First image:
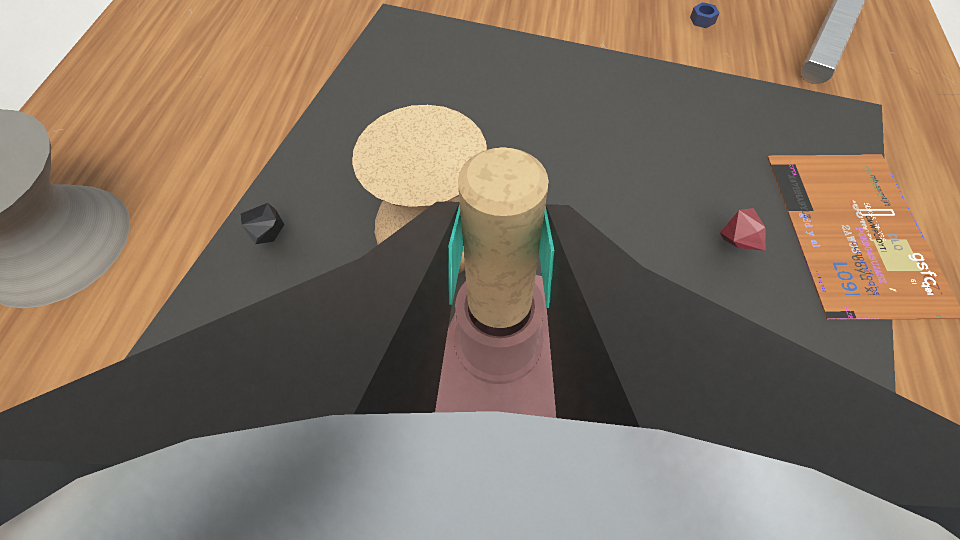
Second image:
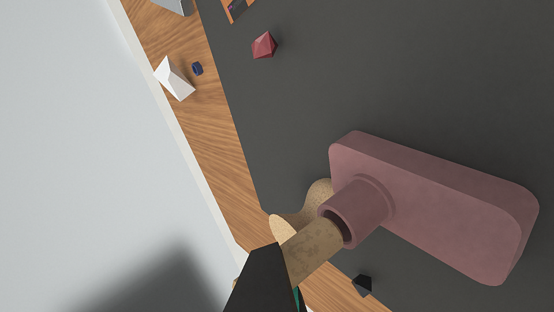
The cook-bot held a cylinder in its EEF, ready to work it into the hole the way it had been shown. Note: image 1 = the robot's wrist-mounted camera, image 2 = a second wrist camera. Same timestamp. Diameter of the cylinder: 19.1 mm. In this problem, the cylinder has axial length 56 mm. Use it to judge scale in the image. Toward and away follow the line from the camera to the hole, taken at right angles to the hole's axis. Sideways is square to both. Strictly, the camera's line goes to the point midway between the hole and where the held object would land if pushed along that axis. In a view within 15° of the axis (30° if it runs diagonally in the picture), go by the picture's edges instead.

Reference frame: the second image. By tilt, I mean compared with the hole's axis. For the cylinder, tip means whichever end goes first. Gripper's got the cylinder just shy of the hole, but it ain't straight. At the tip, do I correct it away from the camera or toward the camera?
Away
